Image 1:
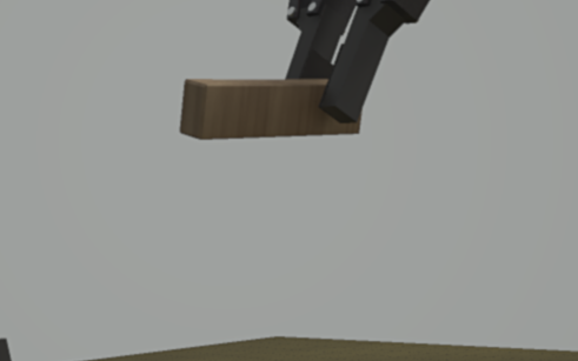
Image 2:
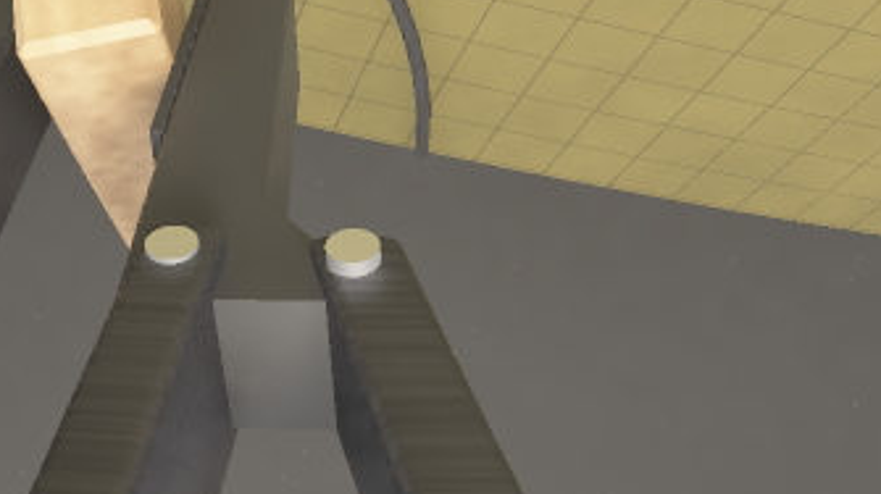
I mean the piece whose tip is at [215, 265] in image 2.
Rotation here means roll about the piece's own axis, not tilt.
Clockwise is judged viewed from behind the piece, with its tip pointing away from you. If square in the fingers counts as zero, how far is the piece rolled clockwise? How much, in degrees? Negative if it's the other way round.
-14
